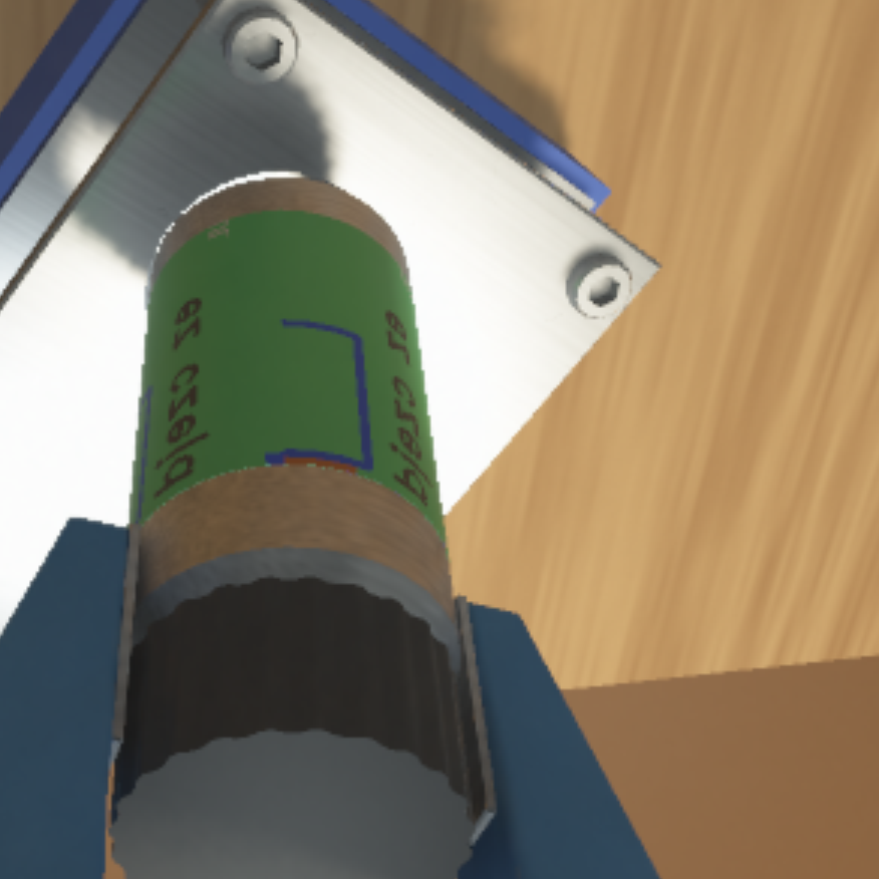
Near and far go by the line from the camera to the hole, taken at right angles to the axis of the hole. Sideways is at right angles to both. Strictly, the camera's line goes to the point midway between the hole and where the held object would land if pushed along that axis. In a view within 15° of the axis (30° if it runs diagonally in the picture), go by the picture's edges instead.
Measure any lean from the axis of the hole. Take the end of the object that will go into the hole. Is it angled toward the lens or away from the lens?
Toward the lens

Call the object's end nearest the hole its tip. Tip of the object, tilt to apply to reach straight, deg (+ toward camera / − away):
-2.4°

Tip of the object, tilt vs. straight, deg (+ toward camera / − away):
2.4°

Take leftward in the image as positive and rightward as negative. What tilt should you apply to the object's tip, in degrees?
15.8°

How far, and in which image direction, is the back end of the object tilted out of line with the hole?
15.8° to the left

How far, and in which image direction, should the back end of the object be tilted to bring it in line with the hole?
15.8° to the right

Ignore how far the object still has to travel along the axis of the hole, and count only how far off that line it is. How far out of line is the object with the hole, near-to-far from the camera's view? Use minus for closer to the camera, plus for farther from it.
-5.1 mm

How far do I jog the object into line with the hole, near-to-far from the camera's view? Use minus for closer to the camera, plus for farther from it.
+5.1 mm

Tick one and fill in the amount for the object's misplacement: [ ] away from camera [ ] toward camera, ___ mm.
Toward camera, 5.1 mm
